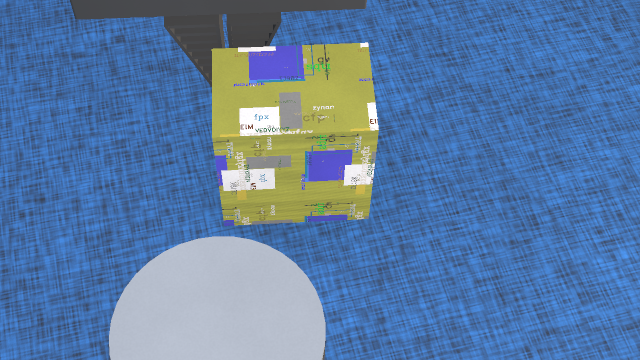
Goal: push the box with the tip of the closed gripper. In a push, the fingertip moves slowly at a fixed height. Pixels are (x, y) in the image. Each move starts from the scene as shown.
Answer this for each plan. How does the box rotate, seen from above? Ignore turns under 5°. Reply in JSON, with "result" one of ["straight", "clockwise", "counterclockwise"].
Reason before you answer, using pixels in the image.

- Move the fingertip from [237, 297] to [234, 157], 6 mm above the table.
Center of mass: [293, 137]
Looking along the push, its line passes 30 mm left of the center of mass.
Pushing on the left turns it clockwise.
Answer: {"result": "clockwise"}

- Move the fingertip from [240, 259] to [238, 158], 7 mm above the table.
Center of mass: [293, 137]
Looking along the push, its line passes 28 mm left of the center of mass.
Pushing on the left turns it clockwise.
Answer: {"result": "clockwise"}

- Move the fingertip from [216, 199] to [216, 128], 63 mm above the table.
Center of mass: [293, 137]
Looking along the push, its line passes 36 mm left of the center of mass.
Pushing on the left turns it clockwise.
Answer: {"result": "clockwise"}
